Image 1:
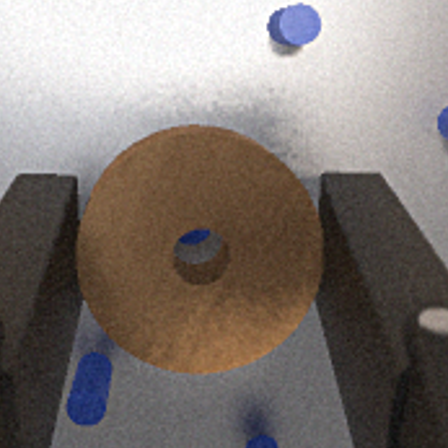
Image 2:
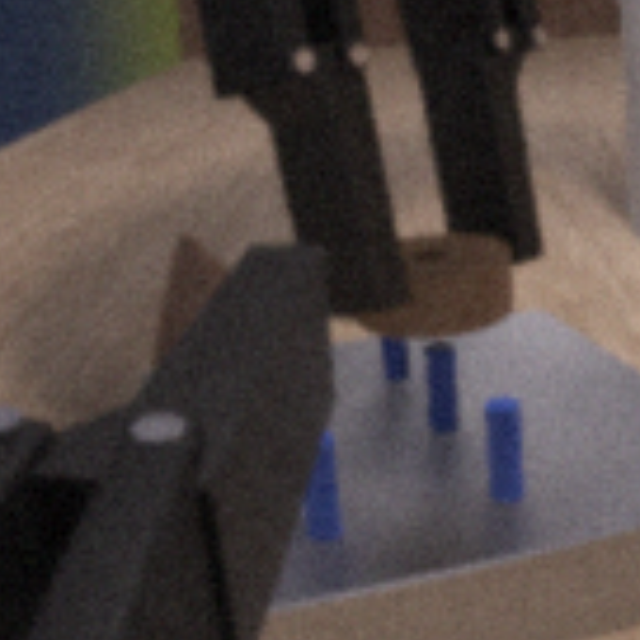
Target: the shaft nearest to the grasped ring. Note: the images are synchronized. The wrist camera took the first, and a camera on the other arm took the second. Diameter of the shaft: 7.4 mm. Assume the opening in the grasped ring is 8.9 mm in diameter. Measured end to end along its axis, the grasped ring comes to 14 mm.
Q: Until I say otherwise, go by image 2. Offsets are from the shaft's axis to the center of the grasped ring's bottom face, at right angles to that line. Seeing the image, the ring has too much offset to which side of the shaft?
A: The left
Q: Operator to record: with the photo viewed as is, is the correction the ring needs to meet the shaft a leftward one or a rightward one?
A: Rightward
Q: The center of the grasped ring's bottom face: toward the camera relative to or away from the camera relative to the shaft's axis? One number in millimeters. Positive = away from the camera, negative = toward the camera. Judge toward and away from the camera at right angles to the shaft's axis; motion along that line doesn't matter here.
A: 0
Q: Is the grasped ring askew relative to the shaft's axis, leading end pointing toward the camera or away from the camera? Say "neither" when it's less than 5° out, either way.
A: neither
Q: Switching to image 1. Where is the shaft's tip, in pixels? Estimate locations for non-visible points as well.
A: [190, 224]
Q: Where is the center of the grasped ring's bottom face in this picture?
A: [195, 237]
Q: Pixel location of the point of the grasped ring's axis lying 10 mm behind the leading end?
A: [199, 251]
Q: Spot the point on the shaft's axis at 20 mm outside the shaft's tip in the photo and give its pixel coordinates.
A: [193, 250]
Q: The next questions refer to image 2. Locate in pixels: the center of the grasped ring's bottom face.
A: [433, 311]
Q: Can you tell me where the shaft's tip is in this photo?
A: [439, 346]
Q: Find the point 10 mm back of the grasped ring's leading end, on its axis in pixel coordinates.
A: [430, 271]
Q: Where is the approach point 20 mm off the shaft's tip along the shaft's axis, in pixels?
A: [434, 265]
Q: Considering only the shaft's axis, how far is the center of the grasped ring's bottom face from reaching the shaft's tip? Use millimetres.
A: 9 mm
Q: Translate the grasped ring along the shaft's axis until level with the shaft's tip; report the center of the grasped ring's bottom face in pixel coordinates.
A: [436, 347]
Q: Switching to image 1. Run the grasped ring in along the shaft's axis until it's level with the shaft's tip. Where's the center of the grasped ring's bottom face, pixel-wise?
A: [194, 227]
